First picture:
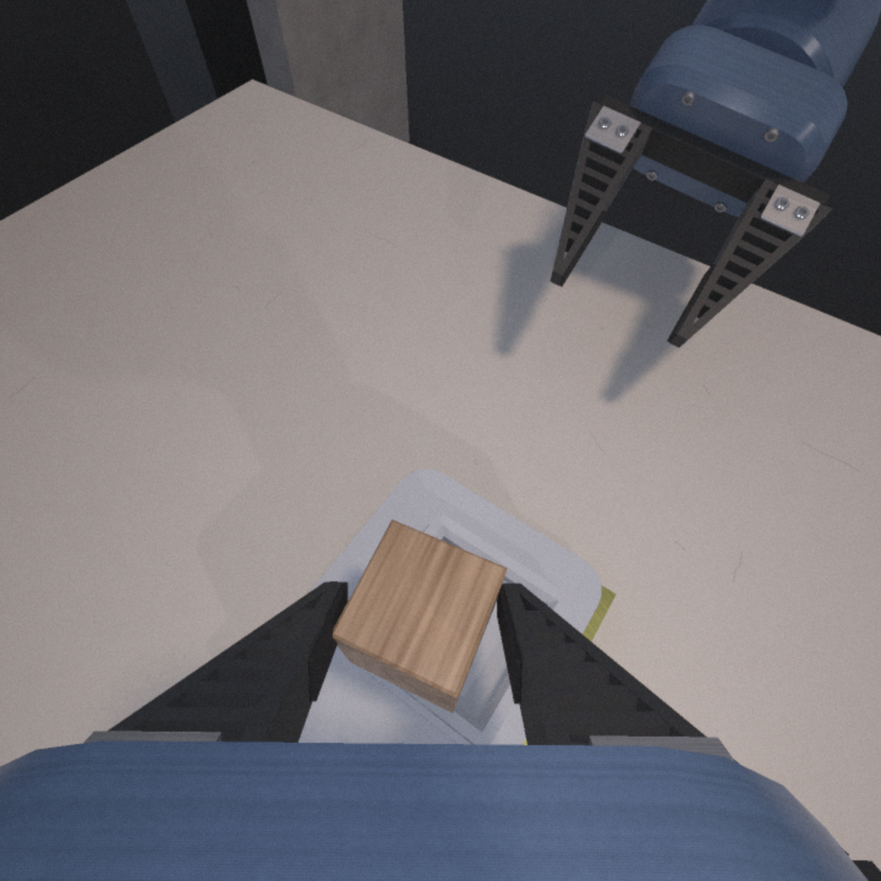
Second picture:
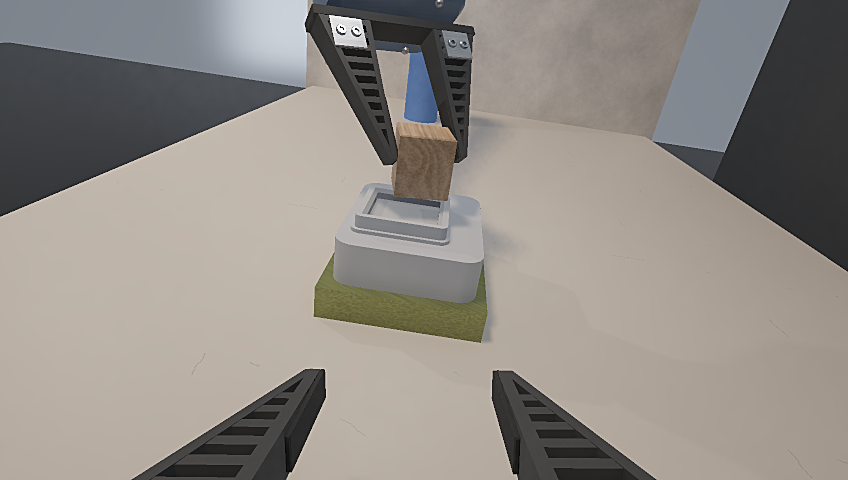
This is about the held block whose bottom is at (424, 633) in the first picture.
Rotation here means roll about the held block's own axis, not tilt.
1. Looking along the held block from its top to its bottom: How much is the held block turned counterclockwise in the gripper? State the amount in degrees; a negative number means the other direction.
-23.6

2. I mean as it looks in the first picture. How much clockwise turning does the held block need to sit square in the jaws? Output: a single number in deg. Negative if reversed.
-23.6

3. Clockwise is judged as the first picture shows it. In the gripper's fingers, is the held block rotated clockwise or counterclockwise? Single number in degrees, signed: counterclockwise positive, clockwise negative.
-23.6
